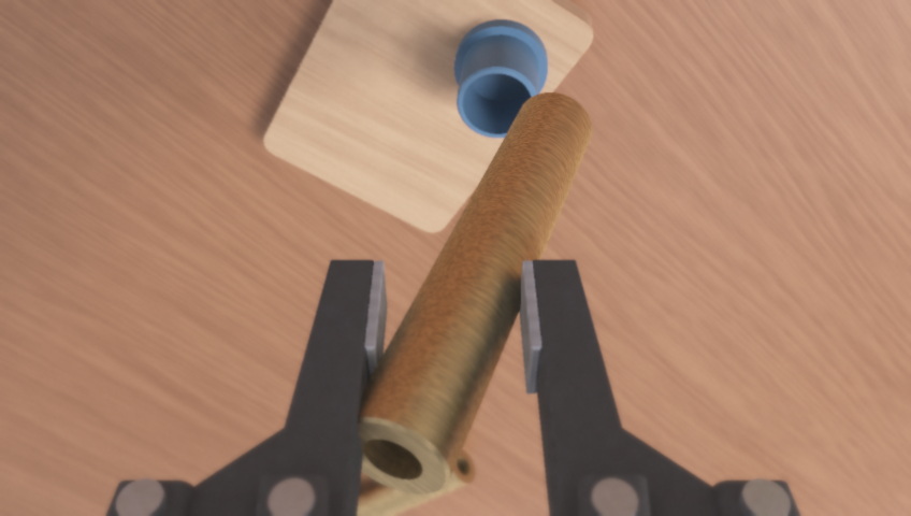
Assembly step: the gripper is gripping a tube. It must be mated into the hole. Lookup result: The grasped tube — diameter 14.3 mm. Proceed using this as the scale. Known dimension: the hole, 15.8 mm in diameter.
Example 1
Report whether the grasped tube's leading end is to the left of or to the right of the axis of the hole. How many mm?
right, 11.9 mm
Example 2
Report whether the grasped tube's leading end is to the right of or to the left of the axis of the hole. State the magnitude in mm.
right, 11.9 mm
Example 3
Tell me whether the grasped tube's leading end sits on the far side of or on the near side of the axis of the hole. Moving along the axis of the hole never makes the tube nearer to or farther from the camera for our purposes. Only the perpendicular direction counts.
near side
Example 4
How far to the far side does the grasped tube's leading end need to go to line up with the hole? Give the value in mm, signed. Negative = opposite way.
12.2
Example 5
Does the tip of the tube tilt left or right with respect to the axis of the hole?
right
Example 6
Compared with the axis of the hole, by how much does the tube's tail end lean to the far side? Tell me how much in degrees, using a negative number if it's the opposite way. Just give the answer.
0
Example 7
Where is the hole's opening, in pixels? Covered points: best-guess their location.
(497, 104)
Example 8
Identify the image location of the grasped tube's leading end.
(554, 126)
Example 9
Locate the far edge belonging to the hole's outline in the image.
(496, 134)
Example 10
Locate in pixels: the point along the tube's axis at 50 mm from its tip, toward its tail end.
(466, 308)
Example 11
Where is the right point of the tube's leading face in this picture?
(591, 133)
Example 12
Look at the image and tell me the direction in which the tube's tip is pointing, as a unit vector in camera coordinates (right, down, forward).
[0.34, -0.63, 0.70]
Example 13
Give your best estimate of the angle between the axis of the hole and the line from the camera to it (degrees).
31°
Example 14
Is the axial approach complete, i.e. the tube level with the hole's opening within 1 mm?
no
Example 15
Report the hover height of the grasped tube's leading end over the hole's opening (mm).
27.0 mm
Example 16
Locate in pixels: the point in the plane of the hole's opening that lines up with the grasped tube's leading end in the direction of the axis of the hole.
(553, 56)
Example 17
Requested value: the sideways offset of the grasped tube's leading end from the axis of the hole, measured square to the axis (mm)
17.0 mm
